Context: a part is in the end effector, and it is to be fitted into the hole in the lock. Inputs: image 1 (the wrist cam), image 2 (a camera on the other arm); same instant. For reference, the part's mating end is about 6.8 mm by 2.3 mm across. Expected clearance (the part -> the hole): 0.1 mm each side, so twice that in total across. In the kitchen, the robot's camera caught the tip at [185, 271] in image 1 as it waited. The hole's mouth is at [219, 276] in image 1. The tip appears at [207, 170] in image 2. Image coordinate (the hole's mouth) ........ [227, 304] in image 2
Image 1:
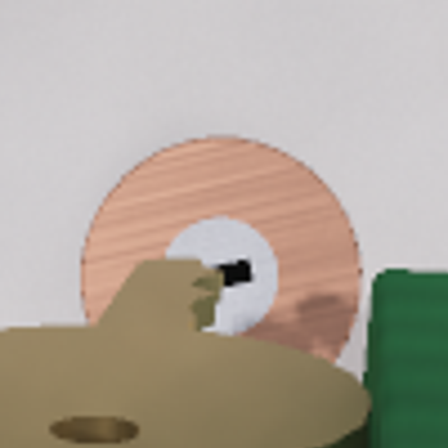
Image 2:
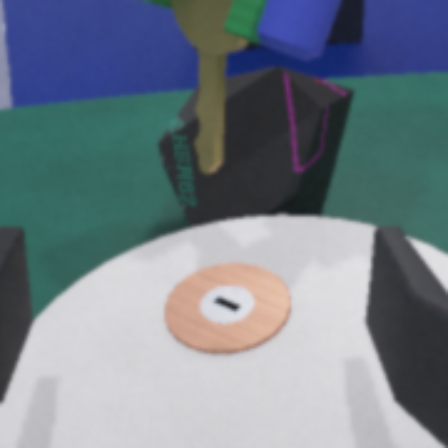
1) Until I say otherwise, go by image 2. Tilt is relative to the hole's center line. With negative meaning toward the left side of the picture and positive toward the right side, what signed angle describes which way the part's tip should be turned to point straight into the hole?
+9°
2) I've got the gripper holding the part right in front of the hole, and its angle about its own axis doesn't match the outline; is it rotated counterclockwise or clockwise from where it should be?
It's rotated 16° clockwise from where it should be.
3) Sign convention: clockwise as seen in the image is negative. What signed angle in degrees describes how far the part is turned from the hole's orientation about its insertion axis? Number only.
-16
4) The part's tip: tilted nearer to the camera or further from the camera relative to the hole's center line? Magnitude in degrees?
nearer, 7°
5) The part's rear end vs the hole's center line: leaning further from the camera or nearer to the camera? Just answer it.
further
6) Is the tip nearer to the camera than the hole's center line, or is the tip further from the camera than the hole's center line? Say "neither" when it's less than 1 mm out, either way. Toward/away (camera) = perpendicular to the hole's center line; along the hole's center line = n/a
neither
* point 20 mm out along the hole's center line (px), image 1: [203, 274]
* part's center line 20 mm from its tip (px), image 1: [157, 329]
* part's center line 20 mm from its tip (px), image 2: [210, 80]
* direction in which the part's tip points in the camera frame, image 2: [-0.02, 0.86, 0.50]
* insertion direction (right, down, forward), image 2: [0.13, 0.78, 0.61]
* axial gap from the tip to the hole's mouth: 38.6 mm
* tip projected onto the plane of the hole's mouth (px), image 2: [226, 303]
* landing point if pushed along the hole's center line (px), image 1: [220, 277]
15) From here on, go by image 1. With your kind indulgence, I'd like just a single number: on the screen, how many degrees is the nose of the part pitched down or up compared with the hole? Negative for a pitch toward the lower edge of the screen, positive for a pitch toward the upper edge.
+12°
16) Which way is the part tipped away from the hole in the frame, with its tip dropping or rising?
rising
